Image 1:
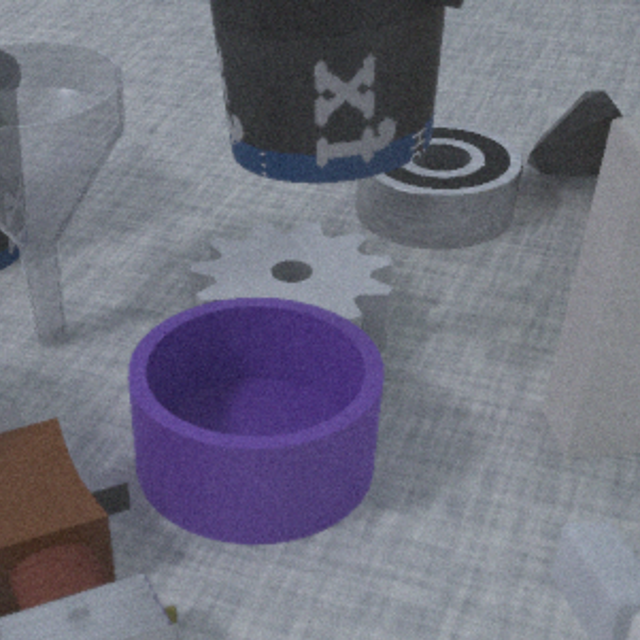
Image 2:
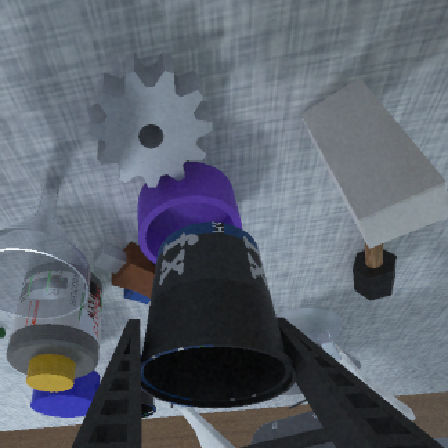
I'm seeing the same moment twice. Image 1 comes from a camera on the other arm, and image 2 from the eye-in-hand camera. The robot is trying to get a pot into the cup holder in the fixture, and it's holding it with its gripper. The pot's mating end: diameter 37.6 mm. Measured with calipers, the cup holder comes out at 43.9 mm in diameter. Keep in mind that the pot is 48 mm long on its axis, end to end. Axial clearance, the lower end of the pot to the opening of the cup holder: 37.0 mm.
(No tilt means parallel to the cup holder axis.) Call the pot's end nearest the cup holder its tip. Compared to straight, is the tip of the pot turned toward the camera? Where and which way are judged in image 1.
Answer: Yes
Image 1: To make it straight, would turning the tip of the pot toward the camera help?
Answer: No
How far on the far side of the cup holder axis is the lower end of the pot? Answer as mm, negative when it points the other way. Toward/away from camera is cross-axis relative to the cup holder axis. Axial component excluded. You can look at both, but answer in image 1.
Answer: 21.9
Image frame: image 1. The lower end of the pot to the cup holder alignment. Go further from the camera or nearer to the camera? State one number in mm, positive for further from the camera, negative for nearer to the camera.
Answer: -21.9
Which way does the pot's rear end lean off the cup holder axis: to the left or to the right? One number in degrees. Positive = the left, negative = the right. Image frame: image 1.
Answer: 4
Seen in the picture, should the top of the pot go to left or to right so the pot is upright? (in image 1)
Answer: right
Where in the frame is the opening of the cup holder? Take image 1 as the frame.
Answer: (254,366)
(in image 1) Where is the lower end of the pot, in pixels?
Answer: (330,140)
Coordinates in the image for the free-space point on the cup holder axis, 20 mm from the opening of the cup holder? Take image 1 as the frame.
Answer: (255,279)
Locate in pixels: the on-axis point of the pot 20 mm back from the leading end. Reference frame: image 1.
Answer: (327,30)
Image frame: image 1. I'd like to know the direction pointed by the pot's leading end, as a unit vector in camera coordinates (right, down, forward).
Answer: [0.12, 0.75, 0.65]
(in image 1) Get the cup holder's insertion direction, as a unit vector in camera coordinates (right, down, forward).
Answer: [0.05, 0.72, 0.69]
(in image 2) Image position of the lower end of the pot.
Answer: (207,259)
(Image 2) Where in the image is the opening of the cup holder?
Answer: (189,237)
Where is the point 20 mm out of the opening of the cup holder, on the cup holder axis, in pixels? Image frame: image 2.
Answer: (193,268)
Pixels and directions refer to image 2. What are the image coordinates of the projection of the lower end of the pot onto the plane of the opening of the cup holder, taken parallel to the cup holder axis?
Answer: (196,195)
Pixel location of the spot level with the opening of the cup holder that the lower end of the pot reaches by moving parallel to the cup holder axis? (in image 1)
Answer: (320,307)
